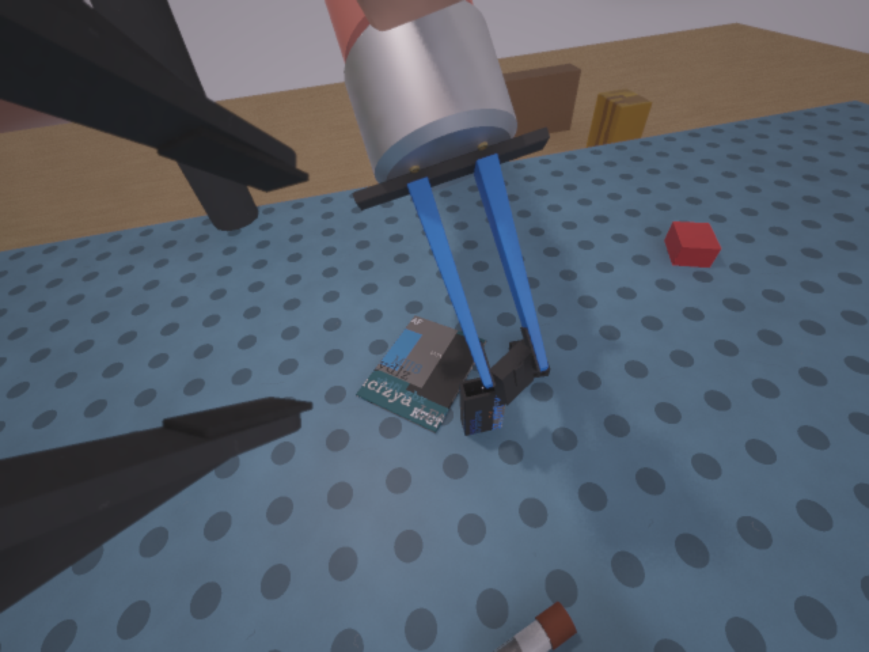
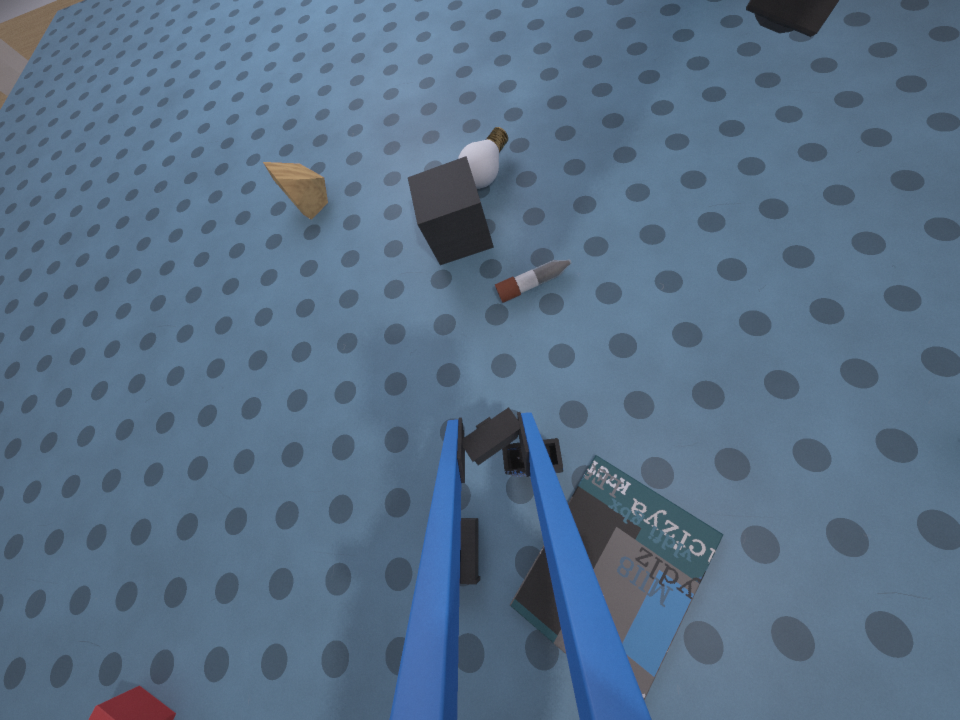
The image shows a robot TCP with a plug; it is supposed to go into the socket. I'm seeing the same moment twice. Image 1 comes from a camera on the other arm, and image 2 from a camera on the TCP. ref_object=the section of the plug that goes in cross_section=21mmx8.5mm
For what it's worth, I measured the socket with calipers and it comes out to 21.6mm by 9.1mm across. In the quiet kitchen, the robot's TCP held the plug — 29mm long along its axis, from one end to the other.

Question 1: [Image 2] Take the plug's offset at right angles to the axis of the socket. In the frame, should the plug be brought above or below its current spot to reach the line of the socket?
Below
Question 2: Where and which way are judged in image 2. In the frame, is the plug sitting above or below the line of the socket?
Above
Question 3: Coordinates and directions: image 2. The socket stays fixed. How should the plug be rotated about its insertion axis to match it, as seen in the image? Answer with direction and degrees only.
clockwise 29 degrees
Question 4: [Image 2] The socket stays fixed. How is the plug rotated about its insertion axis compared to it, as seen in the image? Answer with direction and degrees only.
counterclockwise 29 degrees
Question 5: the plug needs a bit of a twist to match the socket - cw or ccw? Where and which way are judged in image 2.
cw
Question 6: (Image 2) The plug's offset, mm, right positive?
-17.0 mm
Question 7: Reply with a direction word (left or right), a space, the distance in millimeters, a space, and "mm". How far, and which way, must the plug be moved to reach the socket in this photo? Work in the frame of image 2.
right 17.0 mm
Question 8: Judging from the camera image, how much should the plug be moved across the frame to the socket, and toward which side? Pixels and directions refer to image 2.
17.0 mm toward the right
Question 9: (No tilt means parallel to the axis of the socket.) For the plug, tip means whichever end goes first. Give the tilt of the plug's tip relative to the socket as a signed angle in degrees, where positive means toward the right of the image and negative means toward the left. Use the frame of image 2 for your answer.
-9°
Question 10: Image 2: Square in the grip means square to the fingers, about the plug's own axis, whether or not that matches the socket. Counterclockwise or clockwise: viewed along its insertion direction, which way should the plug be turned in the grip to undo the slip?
It should be turned clockwise in the grip.
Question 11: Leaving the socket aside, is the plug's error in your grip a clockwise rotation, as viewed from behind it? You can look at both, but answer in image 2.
No
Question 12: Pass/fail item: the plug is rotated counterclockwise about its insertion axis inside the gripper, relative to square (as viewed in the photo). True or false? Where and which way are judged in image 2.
True
